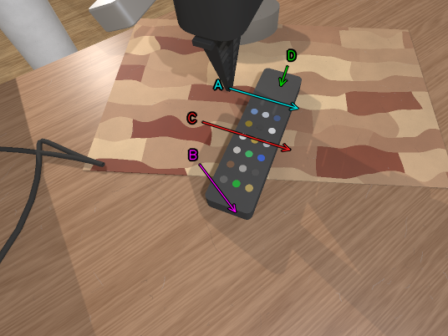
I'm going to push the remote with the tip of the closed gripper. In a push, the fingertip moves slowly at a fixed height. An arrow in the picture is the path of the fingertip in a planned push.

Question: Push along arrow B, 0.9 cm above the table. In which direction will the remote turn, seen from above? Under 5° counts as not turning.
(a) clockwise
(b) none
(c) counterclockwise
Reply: c
